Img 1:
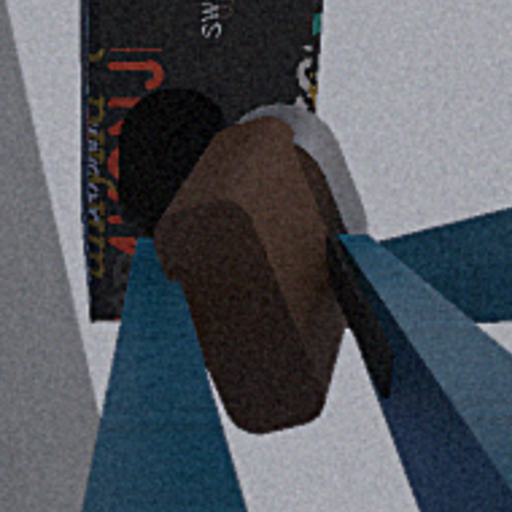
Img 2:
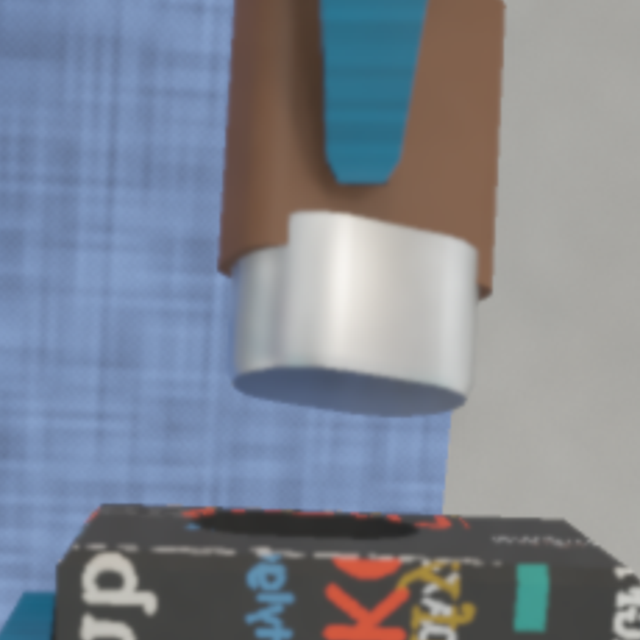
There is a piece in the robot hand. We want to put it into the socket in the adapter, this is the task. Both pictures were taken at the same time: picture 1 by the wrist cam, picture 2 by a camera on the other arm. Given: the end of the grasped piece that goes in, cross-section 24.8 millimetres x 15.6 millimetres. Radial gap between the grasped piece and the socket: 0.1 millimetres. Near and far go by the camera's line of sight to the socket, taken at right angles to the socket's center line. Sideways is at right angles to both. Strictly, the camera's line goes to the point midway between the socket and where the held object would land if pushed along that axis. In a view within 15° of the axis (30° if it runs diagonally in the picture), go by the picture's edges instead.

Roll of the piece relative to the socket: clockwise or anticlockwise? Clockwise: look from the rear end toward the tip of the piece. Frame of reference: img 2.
Anticlockwise
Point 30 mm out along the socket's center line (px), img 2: (318, 240)
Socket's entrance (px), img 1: (173, 172)
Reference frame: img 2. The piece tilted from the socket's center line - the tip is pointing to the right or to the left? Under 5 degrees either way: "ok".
ok
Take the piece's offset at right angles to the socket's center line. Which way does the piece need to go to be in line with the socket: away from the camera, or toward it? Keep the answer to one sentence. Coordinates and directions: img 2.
It needs to go away from the camera.
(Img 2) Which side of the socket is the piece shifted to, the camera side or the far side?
The camera side, 14 mm.
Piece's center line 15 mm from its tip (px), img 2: (357, 242)
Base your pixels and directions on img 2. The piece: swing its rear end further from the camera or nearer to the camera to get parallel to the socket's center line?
Nearer
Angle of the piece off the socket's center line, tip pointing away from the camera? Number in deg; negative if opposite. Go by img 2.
-19
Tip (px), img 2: (349, 392)
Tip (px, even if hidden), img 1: (295, 190)
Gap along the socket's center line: 15 mm
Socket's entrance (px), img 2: (303, 524)
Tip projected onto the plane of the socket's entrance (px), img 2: (339, 550)
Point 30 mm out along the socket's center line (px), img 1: (196, 260)
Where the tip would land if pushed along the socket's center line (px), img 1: (276, 149)
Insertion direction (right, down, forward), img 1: [-0.01, -0.41, 0.91]
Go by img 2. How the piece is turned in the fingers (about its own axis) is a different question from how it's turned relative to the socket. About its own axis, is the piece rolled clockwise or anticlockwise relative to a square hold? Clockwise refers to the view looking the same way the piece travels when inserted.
Anticlockwise
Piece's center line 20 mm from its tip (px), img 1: (270, 248)
